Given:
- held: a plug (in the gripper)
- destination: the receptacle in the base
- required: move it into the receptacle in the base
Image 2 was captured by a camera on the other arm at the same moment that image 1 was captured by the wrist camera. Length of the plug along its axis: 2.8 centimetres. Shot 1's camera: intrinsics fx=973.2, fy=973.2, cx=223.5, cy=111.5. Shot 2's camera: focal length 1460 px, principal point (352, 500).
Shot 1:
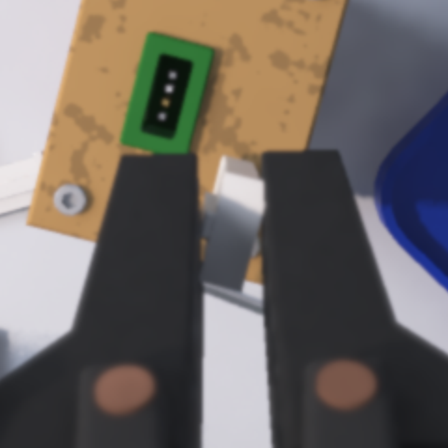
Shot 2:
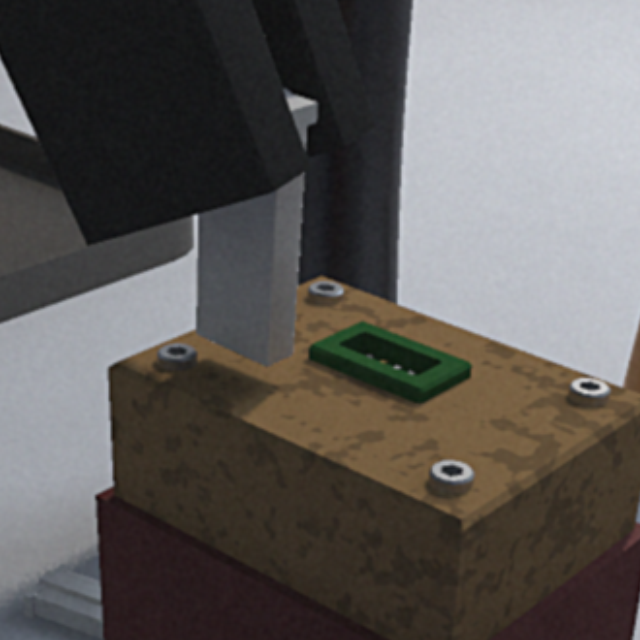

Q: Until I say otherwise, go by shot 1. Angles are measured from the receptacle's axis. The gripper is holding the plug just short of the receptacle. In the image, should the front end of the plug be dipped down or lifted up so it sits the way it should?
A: up
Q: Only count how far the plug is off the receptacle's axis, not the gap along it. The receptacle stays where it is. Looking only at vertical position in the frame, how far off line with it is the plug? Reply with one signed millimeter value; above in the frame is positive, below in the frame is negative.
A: -14 mm
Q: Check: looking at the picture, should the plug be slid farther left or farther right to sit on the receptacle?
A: Farther left
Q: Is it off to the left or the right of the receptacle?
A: right
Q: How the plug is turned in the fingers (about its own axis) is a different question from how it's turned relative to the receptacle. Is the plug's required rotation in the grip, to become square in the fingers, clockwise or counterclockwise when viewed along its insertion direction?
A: Counterclockwise
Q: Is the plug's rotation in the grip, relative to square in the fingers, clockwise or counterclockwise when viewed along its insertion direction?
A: Clockwise
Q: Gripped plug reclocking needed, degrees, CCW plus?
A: +16°
